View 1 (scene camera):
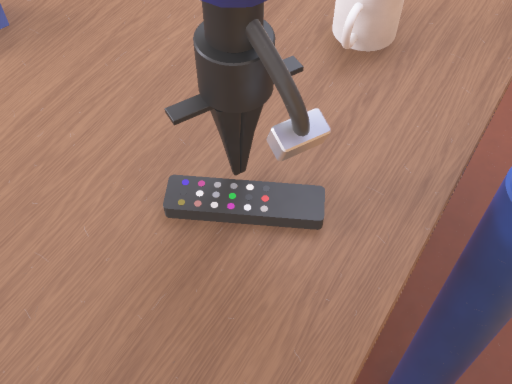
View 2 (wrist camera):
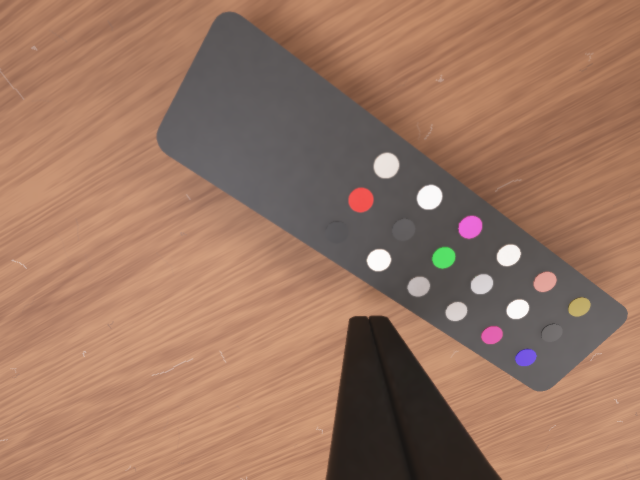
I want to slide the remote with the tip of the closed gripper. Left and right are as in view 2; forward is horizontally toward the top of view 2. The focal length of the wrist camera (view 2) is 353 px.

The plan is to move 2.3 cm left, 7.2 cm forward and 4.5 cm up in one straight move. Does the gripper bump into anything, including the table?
No.
